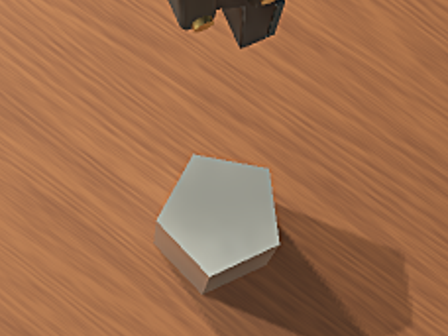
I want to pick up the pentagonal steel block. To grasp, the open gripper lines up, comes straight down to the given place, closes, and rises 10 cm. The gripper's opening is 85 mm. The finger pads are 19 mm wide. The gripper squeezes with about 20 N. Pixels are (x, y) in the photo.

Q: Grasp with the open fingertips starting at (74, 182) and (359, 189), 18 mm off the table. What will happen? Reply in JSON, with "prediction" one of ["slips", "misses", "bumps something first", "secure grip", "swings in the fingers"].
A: {"prediction": "secure grip"}
